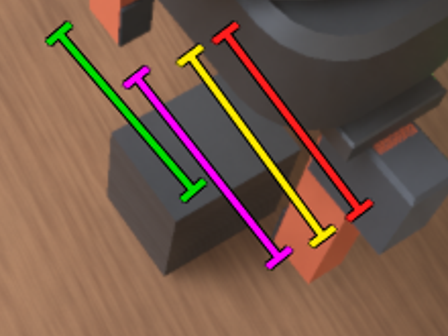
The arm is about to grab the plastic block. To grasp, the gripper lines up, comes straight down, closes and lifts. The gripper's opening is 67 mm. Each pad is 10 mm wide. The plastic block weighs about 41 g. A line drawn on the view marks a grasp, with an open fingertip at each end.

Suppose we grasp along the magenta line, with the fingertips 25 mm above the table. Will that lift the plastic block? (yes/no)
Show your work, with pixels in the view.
Open fingertips: (136, 77) and (278, 257)
Way in: clear.
The fingers overlap it by 12 mm from their tips.
Width at the pads: 30 mm
Once gripped, the pads press on it head-on.
Weight: about 41 g
Center of mass: (197, 174), 1 mm horizontally from the middle of where it's gripped
The pads can hold that.
Answer: yes
